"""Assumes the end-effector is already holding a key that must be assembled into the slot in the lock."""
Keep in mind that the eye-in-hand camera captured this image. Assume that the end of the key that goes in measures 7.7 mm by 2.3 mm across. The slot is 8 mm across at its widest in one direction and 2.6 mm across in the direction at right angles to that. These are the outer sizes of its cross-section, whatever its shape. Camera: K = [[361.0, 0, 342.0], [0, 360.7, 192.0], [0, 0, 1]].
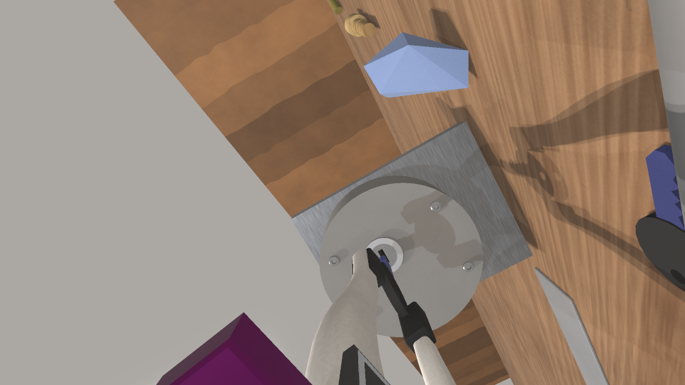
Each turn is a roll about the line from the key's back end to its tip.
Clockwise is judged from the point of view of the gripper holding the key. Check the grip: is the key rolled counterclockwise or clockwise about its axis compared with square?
Clockwise

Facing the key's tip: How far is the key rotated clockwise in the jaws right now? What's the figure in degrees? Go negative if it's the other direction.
-10
